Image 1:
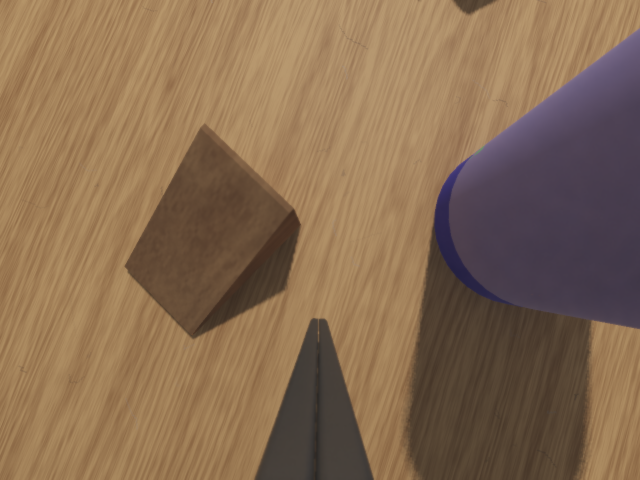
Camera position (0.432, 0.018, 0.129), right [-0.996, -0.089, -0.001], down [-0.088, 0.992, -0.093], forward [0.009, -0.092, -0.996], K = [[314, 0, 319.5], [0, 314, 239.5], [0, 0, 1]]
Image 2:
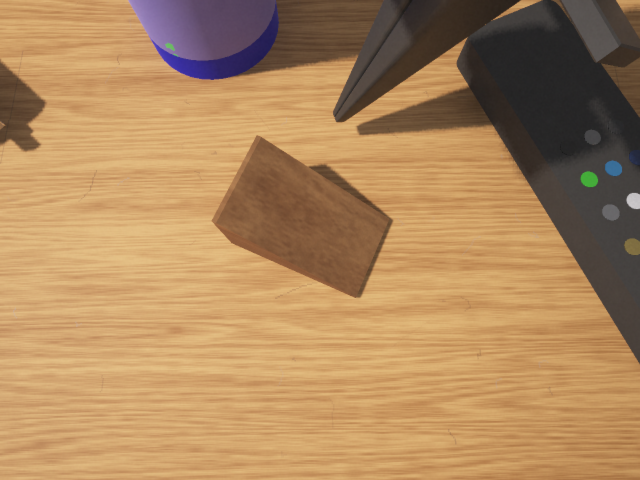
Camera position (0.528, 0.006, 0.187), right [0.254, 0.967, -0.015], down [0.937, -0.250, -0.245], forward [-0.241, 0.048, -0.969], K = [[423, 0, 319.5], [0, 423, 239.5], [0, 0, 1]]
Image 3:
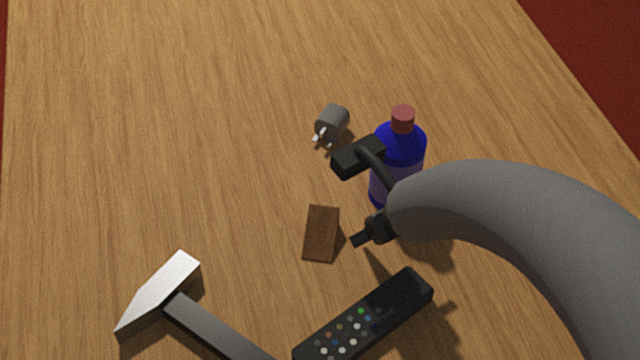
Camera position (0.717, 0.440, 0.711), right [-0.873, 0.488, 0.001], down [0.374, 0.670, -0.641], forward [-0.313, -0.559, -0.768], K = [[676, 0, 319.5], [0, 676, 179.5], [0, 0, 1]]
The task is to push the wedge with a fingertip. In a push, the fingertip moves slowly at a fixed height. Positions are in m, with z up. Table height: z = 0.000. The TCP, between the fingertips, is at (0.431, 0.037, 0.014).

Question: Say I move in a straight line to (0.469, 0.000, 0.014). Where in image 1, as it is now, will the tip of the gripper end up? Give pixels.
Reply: (226, 213)

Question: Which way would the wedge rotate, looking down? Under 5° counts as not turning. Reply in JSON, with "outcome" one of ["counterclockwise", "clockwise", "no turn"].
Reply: {"outcome": "counterclockwise"}

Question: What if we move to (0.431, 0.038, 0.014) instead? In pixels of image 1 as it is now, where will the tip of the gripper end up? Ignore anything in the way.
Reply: (318, 324)

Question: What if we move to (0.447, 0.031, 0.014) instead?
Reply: (276, 301)
